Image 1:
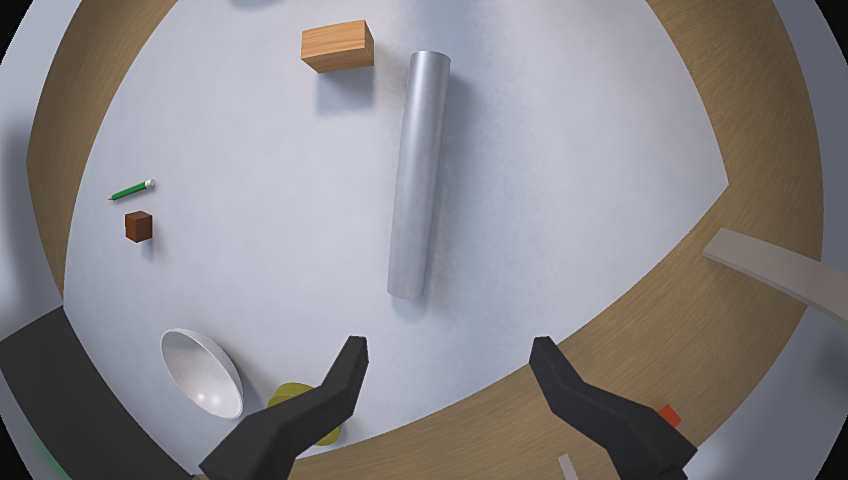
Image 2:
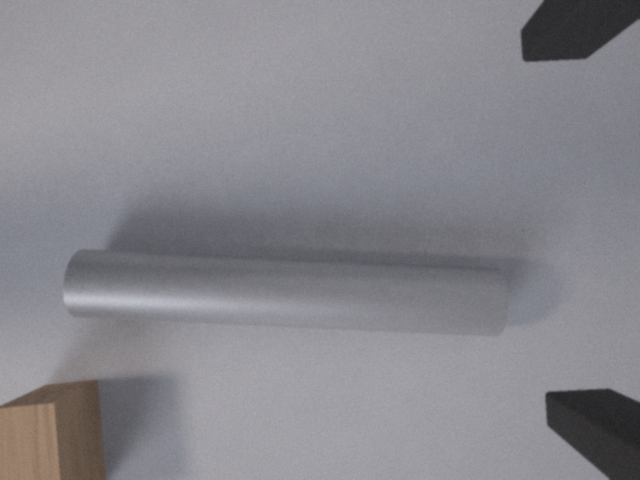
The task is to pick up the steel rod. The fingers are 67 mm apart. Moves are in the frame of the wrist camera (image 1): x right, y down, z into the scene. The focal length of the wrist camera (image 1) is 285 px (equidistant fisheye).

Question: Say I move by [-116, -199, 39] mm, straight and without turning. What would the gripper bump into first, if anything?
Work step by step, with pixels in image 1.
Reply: Path of the gripper's tip: [451, 353] to [277, 26]
Height above the table: 146 mm to 63 mm
Nothing is in the way.
Answer: Nothing
